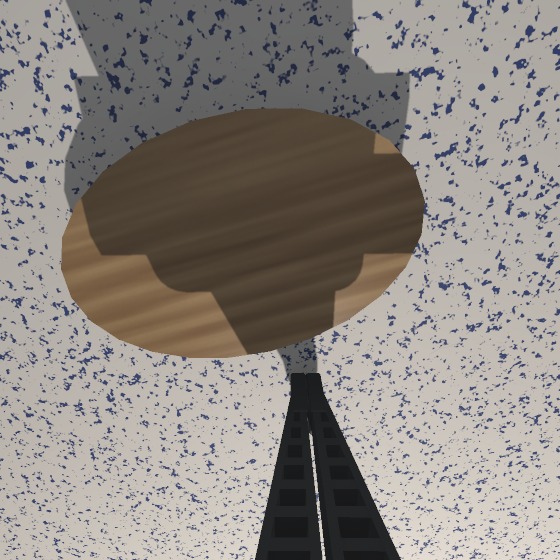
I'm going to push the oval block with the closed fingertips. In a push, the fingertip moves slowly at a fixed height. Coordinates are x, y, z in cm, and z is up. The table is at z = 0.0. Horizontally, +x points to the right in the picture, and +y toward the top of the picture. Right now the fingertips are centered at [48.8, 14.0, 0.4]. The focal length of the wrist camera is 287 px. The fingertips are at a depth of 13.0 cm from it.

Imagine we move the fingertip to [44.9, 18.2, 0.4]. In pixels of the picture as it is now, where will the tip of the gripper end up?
[213, 299]

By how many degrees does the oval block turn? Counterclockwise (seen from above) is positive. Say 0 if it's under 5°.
-21
